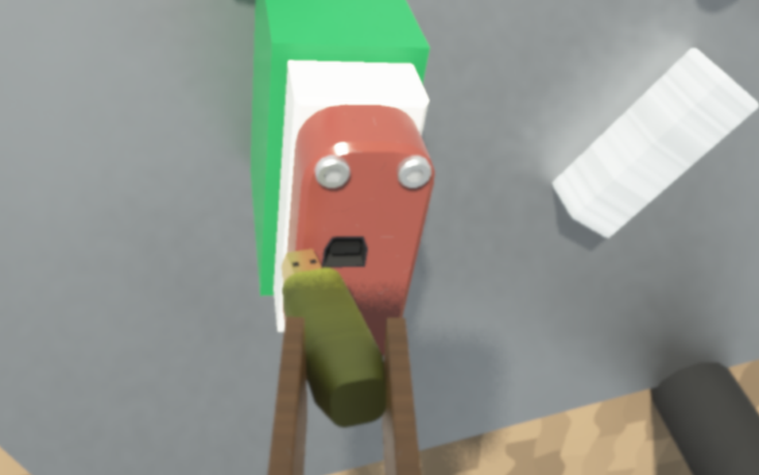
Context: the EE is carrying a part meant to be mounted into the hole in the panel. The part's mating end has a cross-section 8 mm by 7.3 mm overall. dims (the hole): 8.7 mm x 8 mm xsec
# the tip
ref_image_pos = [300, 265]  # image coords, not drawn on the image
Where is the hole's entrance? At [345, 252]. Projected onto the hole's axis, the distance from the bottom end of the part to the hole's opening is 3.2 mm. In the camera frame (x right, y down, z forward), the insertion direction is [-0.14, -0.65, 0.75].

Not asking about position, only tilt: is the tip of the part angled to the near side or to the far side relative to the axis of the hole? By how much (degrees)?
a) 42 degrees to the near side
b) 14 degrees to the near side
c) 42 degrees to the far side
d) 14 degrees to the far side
d
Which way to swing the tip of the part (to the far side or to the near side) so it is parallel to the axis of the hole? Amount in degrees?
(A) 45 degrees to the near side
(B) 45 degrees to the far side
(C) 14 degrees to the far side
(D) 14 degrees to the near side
D
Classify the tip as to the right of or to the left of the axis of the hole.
Left
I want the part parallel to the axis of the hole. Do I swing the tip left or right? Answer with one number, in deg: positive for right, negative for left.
+8
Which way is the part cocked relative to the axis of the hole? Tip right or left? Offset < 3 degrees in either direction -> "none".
Left
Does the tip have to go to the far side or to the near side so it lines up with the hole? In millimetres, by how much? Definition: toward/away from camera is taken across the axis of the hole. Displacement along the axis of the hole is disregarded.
Far side, 1.5 mm
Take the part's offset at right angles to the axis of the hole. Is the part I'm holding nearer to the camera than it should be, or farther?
It's nearer than it should be.
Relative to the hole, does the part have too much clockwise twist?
No.
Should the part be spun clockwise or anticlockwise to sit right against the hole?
clockwise
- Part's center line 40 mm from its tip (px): [350, 382]
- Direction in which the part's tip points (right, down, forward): [-0.25, -0.42, 0.88]
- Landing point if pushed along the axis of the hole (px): [298, 255]
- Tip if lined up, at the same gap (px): [347, 262]
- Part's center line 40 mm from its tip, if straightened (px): [323, 432]
